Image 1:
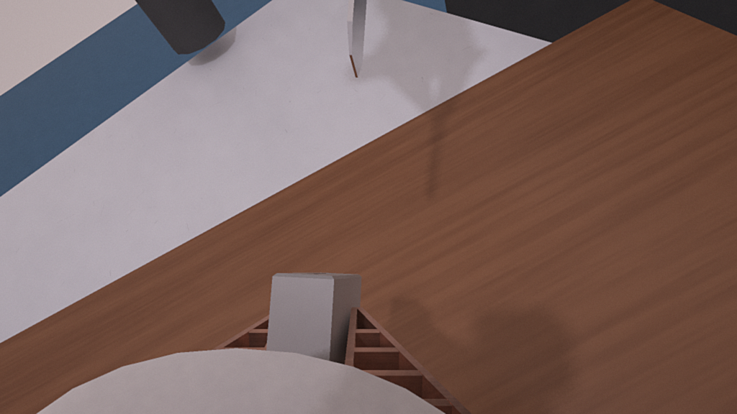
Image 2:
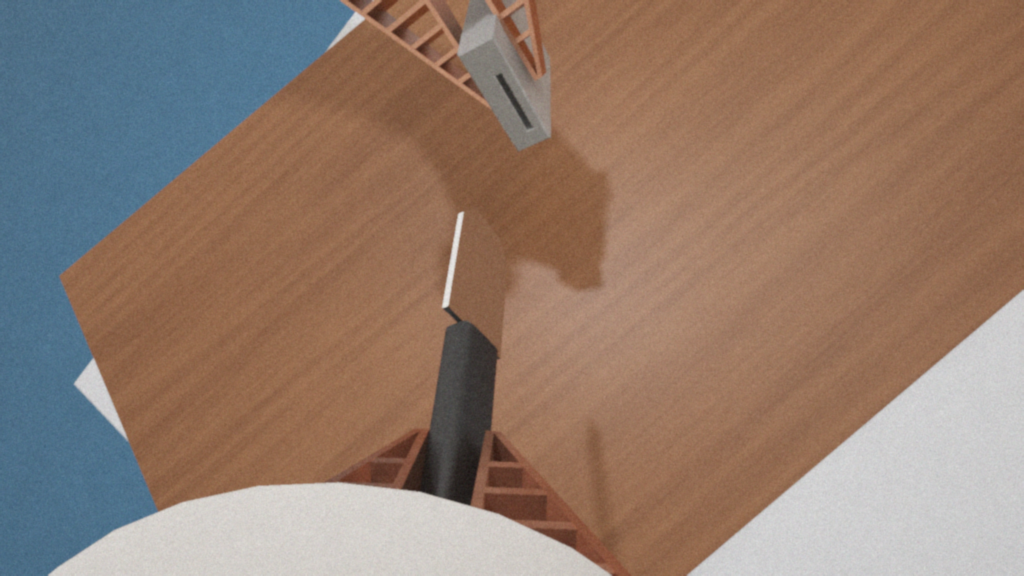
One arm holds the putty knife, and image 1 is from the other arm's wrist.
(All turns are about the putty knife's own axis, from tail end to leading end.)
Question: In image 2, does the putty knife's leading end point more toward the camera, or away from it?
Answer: Away
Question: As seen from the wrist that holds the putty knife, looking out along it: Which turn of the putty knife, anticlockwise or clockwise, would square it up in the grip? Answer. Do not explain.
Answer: Clockwise
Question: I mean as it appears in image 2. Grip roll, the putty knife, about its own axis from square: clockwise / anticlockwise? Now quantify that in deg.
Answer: Anticlockwise, 30°
